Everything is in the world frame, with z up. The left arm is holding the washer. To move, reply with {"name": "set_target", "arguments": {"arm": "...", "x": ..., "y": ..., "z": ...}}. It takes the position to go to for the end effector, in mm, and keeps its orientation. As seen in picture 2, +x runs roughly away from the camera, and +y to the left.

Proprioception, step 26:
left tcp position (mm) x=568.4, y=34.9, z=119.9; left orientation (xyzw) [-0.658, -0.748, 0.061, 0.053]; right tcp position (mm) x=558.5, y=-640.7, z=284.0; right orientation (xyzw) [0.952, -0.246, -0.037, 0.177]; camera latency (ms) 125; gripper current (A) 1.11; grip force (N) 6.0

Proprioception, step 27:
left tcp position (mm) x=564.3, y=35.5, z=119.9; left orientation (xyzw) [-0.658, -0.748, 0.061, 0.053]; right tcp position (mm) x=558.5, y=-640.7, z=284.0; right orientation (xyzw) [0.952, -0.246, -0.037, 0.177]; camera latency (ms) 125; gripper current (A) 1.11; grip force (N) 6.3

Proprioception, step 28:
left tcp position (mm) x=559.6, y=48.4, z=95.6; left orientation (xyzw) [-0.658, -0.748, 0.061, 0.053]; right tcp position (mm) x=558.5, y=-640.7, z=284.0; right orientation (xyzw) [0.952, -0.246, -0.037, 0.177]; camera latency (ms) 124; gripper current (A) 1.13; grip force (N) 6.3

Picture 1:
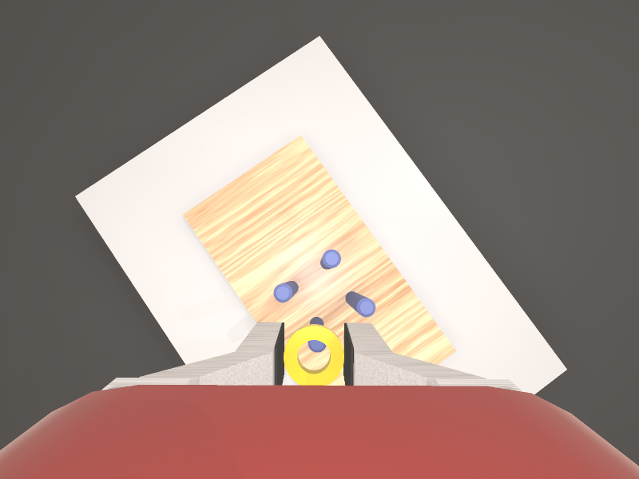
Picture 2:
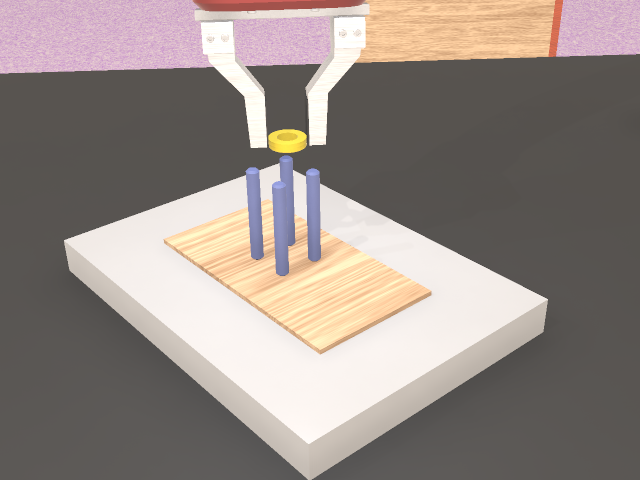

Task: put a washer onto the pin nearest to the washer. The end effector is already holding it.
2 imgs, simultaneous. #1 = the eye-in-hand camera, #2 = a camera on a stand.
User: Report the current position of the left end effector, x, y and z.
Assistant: x=559.6, y=48.4, z=95.6

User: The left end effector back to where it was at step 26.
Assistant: {"name": "set_target", "arguments": {"arm": "left", "x": 568.4, "y": 34.9, "z": 119.9}}
